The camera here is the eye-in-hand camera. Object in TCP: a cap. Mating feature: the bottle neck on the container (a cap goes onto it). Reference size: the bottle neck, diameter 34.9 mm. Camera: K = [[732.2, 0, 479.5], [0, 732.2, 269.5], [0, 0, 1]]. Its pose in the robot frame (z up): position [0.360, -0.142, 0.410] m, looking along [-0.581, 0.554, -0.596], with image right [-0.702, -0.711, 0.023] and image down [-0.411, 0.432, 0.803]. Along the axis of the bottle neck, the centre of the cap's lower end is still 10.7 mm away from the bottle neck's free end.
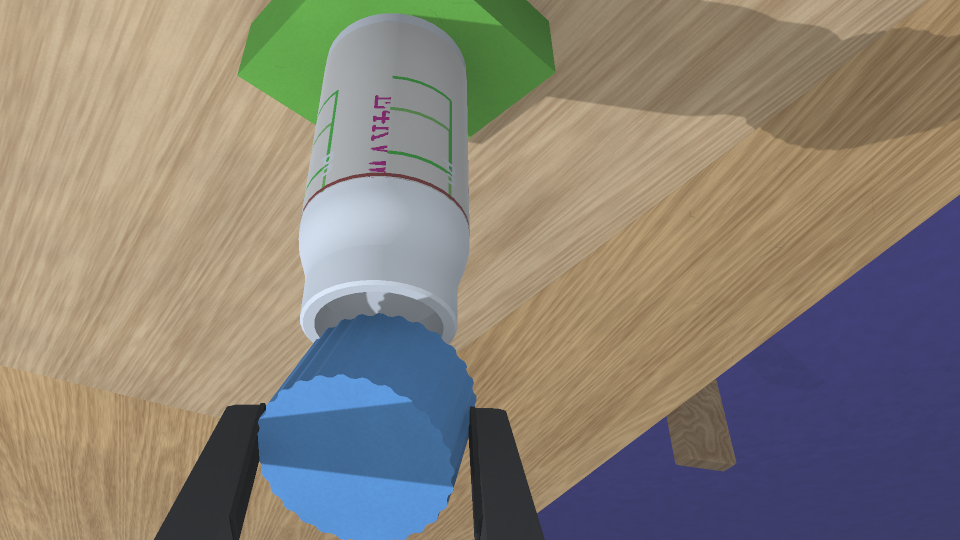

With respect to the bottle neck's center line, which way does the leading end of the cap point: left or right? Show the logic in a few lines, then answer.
Leading end at (388, 393)
20 mm back along its center line: (361, 447)
If it were straight, that would be at (383, 479)
The difference has a component of 24.3 px left
At about 4.92 px/mm, that's 24.3 / 4.92 = 4.9 mm
Its rear end leans asin(4.9 / 20) = 14° that way, so its leading end points right
So: right

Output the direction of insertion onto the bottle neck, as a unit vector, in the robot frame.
[0.00, 0.00, -1.00]

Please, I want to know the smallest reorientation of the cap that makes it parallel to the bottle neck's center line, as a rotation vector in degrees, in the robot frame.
[-13, -29, 0]

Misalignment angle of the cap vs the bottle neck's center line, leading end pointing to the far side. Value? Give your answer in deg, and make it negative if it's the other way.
28

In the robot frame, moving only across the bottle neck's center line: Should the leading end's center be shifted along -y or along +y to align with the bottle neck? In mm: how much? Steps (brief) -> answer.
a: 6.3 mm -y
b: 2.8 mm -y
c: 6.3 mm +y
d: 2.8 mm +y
Move right ≈ -2.9 mm, along [-0.79, -0.61, 0.00]
Move to the far side ≈ -10.2 mm, along [-0.61, 0.79, 0.00]
y: -2.9 × -0.61 + -10.2 × 0.79 = -6.3 mm
So: a

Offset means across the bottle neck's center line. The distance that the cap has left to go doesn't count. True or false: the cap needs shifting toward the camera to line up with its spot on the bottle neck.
True

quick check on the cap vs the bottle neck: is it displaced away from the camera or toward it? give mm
away from the camera, 10.2 mm

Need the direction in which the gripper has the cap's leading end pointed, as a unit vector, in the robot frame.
[-0.48, 0.21, -0.85]

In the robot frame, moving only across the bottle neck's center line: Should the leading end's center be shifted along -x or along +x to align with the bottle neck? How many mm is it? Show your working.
Move right ≈ -2.9 mm, along [-0.79, -0.61, 0.00]
Move to the far side ≈ -10.2 mm, along [-0.61, 0.79, 0.00]
x: -2.9 × -0.79 + -10.2 × -0.61 = 8.5 mm
So: 8.5 mm +x
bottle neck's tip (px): (379, 328)
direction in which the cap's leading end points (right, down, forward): [0.16, -0.40, 0.90]
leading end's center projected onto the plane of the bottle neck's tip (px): (390, 352)
